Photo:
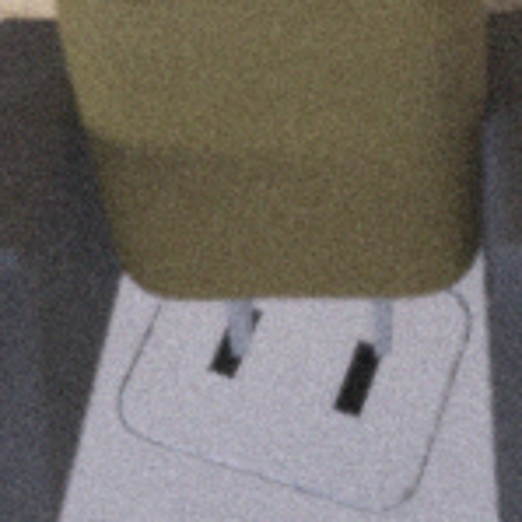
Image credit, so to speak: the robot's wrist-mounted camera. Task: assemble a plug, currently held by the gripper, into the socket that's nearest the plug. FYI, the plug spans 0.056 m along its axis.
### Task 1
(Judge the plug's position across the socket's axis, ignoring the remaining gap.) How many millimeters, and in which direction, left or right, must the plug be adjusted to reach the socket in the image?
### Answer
2 mm, left

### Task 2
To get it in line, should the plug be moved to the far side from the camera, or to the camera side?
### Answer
To the far side from the camera, 3 mm.

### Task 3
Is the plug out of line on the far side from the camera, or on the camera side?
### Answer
On the camera side, 3 mm.

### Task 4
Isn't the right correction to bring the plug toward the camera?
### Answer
No

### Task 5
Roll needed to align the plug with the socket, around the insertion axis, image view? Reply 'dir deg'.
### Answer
cw 19
